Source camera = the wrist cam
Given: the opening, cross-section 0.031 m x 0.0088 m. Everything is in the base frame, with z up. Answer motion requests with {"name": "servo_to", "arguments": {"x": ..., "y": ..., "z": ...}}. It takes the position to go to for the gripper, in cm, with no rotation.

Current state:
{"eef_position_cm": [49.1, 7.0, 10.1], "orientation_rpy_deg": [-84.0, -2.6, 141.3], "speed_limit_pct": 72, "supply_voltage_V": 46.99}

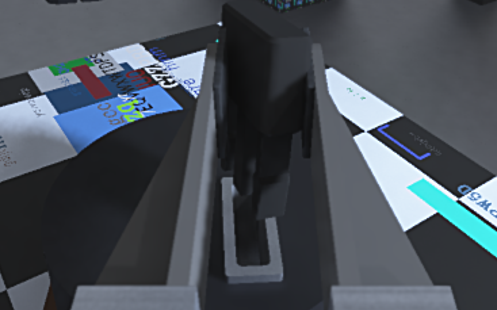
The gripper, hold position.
{"name": "servo_to", "arguments": {"x": 49.1, "y": 7.0, "z": 10.1}}
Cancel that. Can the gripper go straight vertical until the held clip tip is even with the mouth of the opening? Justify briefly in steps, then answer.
Now at [49.1, 7.0, 10.1]
Move by [0.0, 0.0, -1.2]
x: 49.1 + 0.0 = 49.1
y: 7.0 + 0.0 = 7.0
z: 10.1 - 1.2 = 8.9
=> {"name": "servo_to", "arguments": {"x": 49.1, "y": 7.0, "z": 8.9}}
